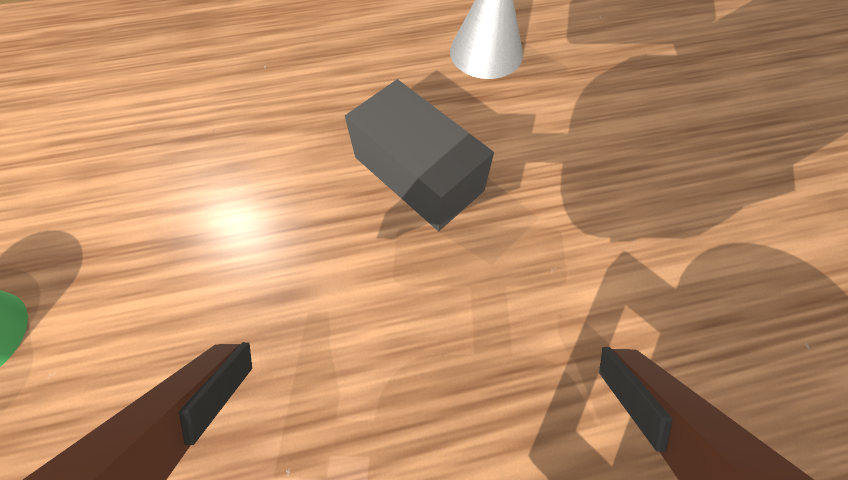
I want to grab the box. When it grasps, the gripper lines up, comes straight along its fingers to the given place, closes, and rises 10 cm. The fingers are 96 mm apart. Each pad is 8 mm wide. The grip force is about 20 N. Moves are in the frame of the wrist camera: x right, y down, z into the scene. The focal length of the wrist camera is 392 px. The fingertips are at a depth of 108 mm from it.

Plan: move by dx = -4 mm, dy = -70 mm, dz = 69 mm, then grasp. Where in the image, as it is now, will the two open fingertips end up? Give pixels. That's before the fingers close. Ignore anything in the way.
(309, 155) and (521, 157)

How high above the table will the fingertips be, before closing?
23 mm

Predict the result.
It's held firmly, and lifts cleanly.
